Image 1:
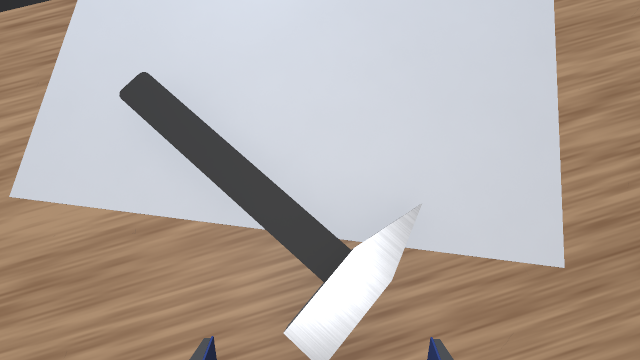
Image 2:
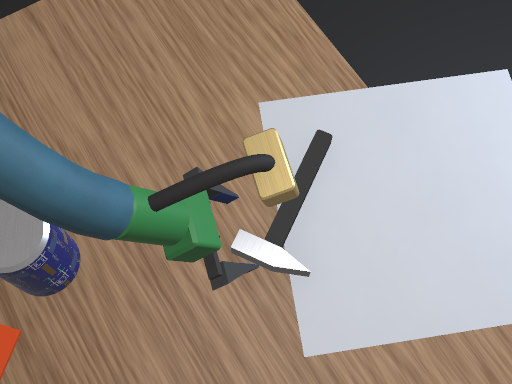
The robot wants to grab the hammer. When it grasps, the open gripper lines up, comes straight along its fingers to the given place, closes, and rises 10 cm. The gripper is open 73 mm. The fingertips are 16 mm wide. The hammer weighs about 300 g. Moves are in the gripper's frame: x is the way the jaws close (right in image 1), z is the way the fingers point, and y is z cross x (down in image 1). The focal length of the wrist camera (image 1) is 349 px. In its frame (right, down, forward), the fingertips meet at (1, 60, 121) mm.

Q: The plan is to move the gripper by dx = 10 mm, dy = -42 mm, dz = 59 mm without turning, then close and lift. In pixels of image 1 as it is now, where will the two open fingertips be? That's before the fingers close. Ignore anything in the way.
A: (265, 180) and (424, 180)

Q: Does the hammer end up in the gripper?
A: No.
